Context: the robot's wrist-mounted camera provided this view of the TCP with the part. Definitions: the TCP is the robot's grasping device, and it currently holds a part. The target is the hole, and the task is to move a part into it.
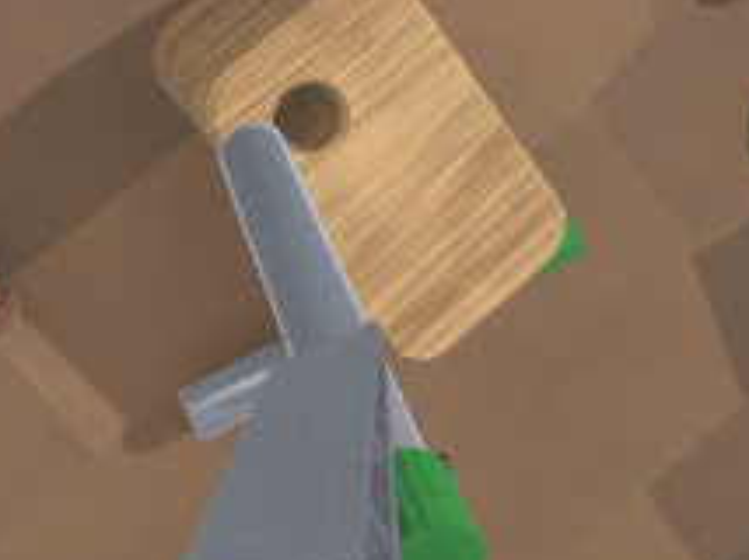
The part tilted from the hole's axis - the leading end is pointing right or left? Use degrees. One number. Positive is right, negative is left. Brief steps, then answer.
Leading end at (249, 146)
50 mm back along its center line: (325, 331)
If it were straight, that would be at (351, 255)
The difference has a component of 23.7 px left
At about 6.96 px/mm, that's 23.7 / 6.96 = 3.4 mm
Its rear end leans asin(3.4 / 50) = 4° that way, so its leading end points right
=> 4

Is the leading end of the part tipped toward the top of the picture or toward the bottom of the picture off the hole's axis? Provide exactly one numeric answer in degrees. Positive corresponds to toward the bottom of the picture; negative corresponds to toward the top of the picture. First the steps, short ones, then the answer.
Leading end at (249, 146)
50 mm back along its center line: (325, 331)
If it were straight, that would be at (351, 255)
The difference has a component of 76.2 px toward the bottom of the picture
At about 6.69 px/mm, that's 76.2 / 6.69 = 11.4 mm
Its rear end leans asin(11.4 / 50) = 13° that way, so its leading end points toward the top of the picture
=> -13

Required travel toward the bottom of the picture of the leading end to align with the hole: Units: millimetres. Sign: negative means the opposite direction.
-0.4

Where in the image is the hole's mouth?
(309, 120)

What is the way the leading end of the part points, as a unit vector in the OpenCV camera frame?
[-0.30, -0.47, 0.83]

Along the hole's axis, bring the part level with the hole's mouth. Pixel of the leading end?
(235, 131)
